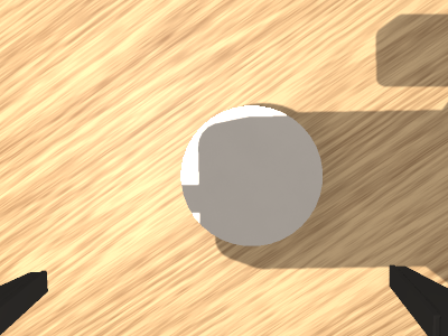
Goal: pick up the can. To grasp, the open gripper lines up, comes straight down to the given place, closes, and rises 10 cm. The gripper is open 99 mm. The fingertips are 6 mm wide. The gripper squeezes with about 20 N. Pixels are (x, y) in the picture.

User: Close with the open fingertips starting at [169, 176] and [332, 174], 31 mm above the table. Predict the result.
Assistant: It's held firmly, and lifts cleanly.
